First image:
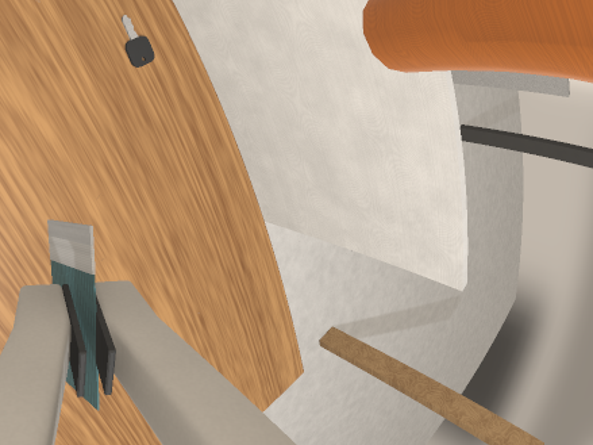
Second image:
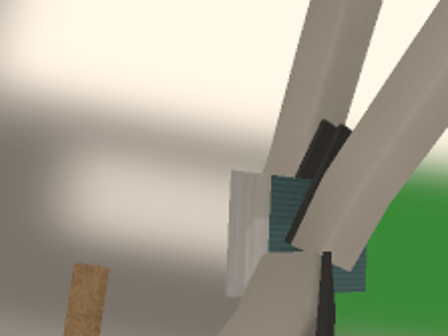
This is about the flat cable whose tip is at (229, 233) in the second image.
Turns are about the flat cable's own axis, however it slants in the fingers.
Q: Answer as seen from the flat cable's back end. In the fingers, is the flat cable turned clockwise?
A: Yes
